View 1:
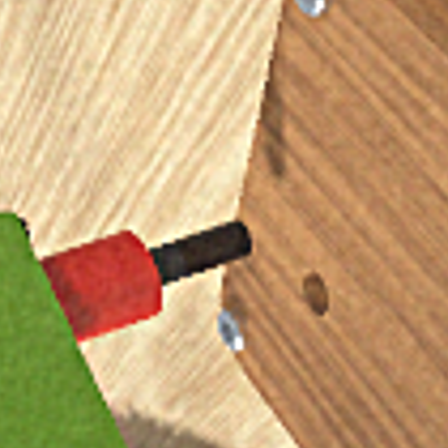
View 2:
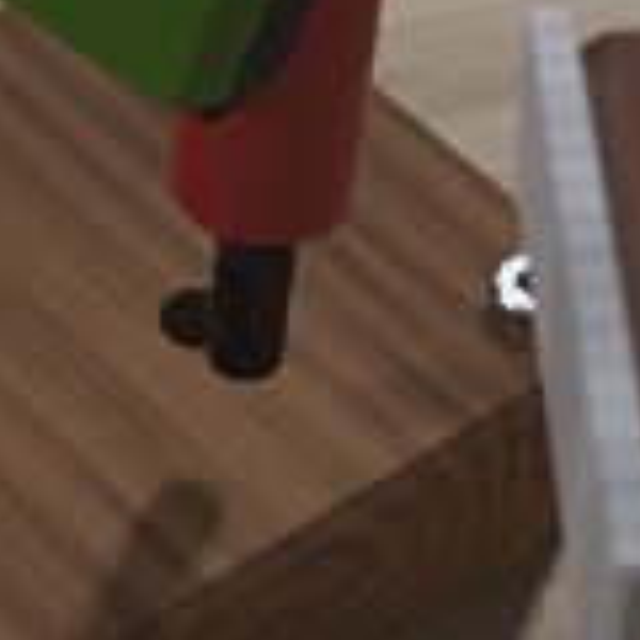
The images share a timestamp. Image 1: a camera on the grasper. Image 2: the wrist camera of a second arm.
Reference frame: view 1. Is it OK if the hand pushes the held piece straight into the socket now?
Not yet. Swing the held piece's rear end 3° toward the top of the picture and 2° to the near side, pivoting on its leading end. Shift the held piece 7.0 mm toward the bottom of the picture and 2.1 mm to the near side. Then guide it straight in.
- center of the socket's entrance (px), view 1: (314, 292)
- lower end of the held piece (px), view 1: (242, 237)
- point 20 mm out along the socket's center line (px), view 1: (127, 345)
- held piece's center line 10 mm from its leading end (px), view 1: (150, 269)
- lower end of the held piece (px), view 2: (244, 356)
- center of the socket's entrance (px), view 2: (199, 318)
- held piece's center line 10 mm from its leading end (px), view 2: (260, 204)
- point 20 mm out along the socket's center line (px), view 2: (212, 27)
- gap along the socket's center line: 4.4 mm
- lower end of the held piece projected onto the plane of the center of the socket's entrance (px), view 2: (240, 416)
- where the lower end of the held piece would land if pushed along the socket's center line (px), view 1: (282, 226)
